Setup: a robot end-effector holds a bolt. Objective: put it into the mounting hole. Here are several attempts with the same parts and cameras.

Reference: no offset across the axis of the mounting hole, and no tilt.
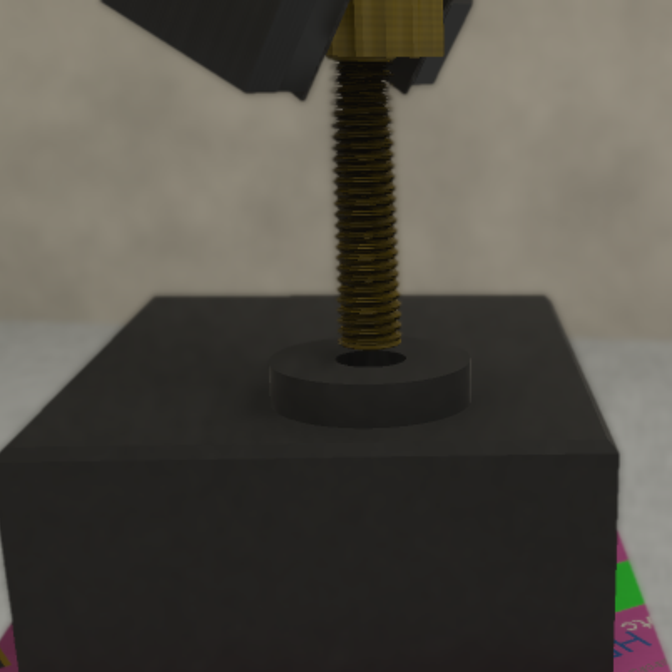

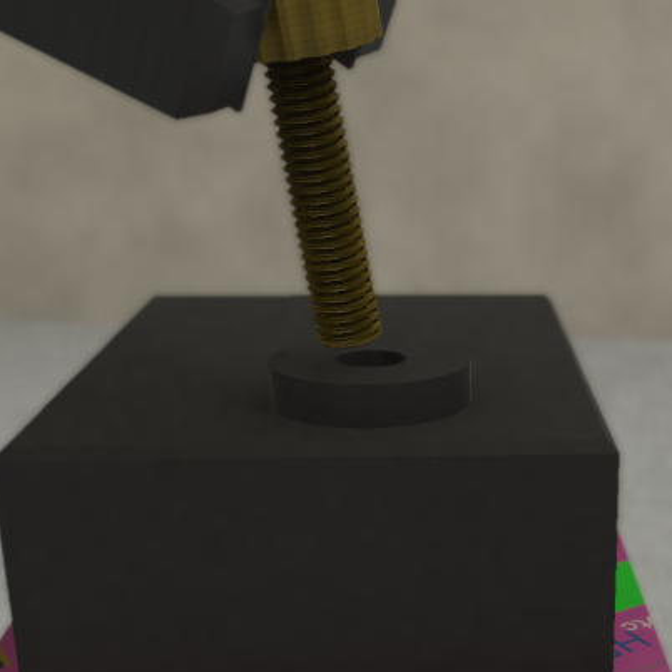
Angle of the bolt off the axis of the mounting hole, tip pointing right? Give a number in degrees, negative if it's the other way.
8
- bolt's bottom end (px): (350, 336)

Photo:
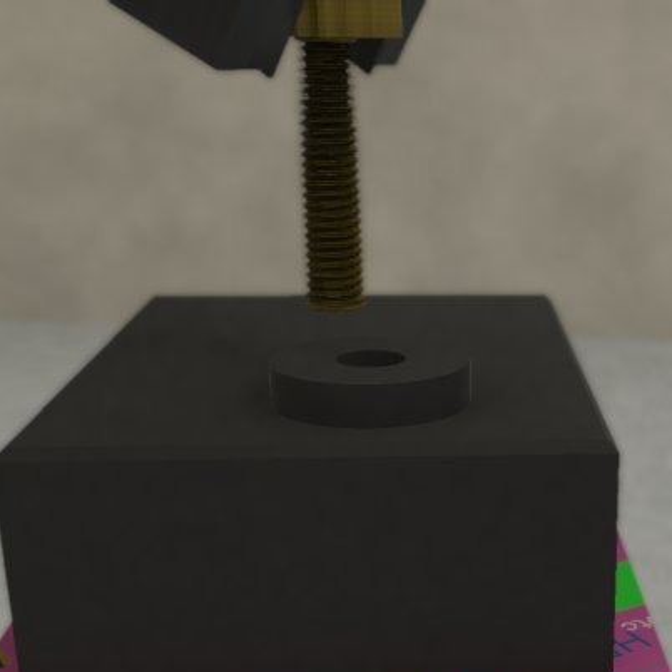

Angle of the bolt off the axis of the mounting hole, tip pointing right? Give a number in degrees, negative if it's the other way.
0
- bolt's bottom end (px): (336, 305)

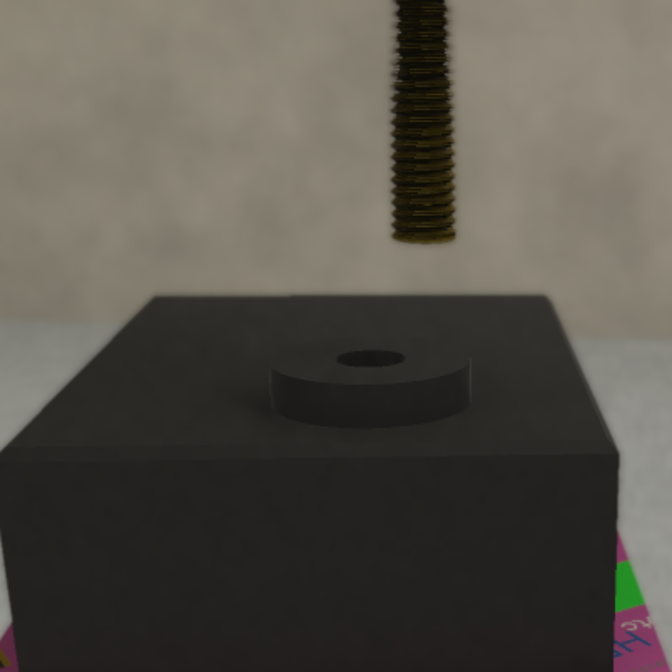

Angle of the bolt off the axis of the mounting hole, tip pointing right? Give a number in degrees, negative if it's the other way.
-1
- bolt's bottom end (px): (423, 239)

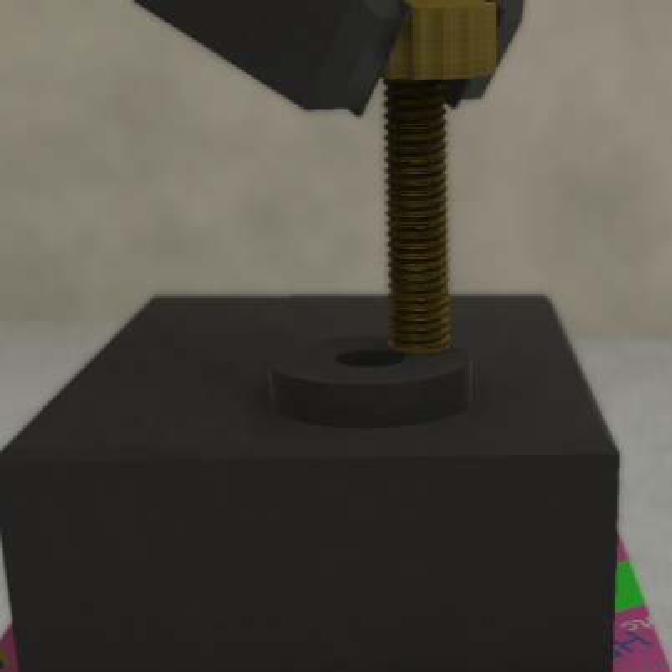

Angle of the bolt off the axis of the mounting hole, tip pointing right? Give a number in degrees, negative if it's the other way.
0
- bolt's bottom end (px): (419, 346)

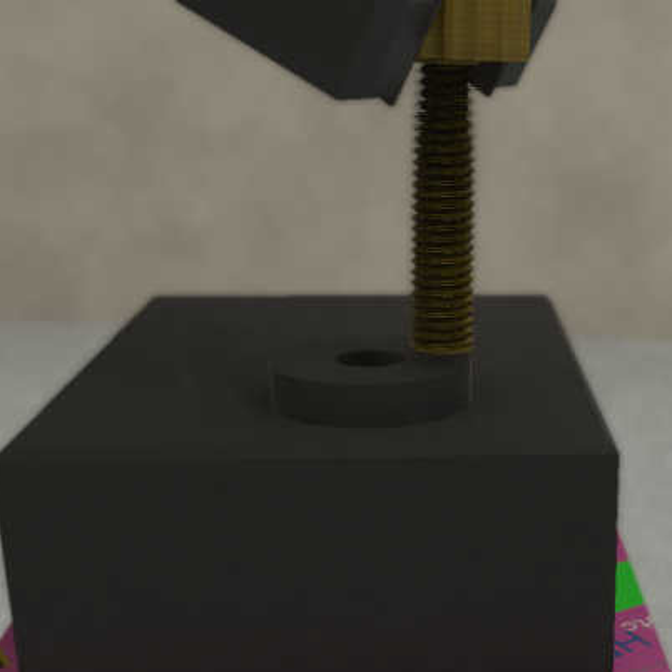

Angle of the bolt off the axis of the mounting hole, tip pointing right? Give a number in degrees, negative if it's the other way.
-2
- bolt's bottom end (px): (441, 348)

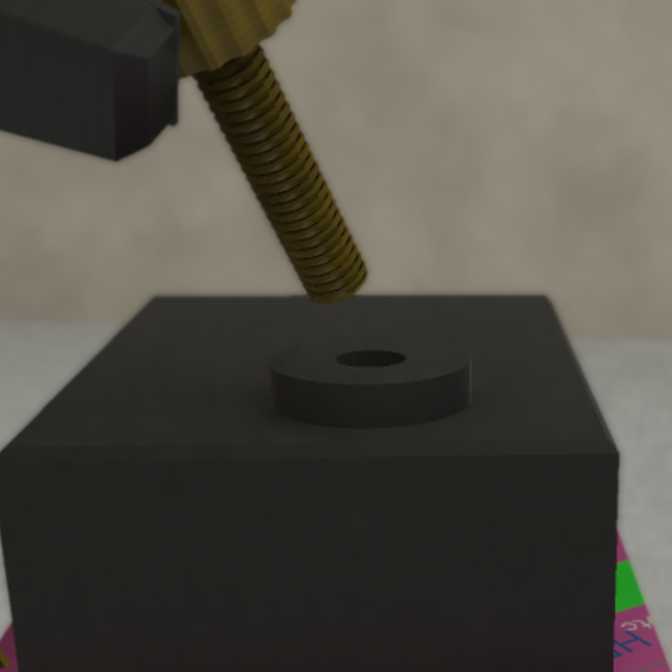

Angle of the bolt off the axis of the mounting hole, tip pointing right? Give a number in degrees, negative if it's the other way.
20
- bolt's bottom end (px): (338, 283)

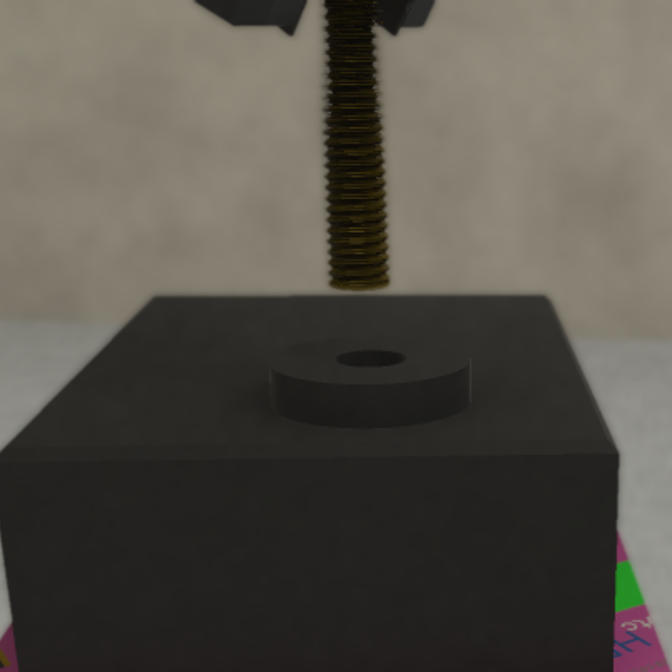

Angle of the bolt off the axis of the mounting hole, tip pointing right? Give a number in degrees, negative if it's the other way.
0
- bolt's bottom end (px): (359, 285)
